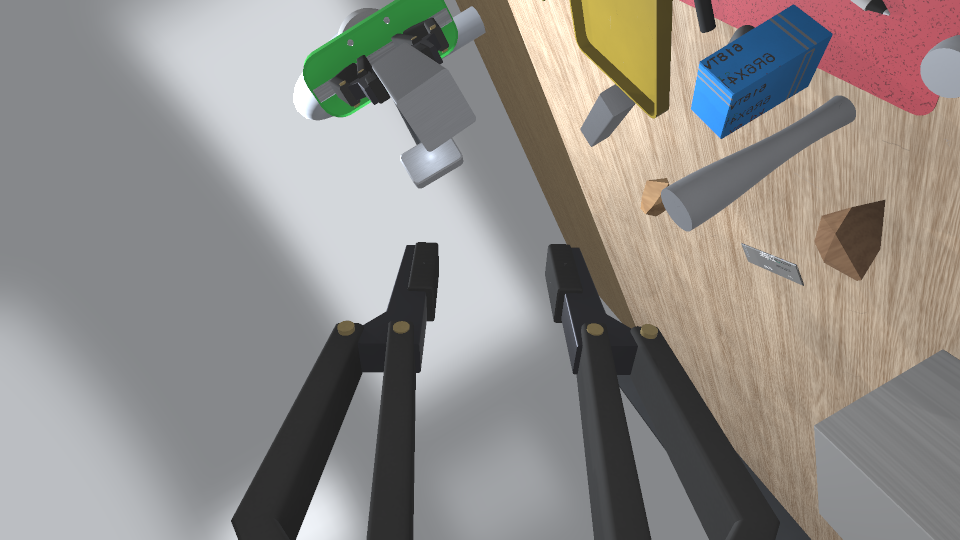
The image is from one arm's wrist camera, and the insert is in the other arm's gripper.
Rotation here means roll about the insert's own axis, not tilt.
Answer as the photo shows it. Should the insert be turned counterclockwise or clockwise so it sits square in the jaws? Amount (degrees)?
clockwise, 3 degrees
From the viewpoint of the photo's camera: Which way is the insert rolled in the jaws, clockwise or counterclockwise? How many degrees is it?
counterclockwise, 3 degrees
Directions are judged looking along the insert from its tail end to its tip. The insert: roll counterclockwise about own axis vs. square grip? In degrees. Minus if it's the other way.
-3
